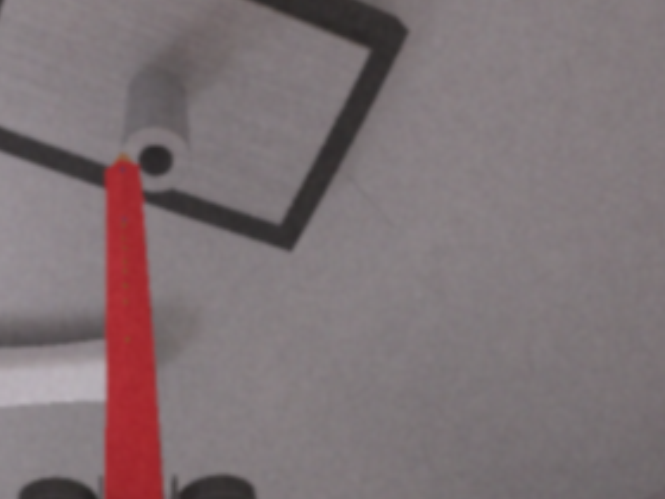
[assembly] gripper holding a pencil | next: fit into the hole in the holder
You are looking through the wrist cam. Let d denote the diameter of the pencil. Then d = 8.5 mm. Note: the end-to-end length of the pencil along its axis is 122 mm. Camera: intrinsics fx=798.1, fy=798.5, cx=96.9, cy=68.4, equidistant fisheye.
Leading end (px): (122, 151)
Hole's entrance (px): (155, 160)
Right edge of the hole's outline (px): (173, 161)
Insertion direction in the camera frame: [0.07, -0.36, 0.93]
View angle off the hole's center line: 28 degrees
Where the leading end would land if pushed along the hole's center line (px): (123, 138)
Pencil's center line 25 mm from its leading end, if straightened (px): (118, 206)
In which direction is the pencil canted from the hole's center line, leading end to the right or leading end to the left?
Left
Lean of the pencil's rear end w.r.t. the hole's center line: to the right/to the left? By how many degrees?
3 degrees right
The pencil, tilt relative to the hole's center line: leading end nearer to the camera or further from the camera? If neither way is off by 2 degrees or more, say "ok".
ok
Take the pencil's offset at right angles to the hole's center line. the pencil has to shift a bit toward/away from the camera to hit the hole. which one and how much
away, 6 mm
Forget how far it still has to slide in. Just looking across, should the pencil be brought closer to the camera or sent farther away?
farther away
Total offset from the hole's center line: 10 mm
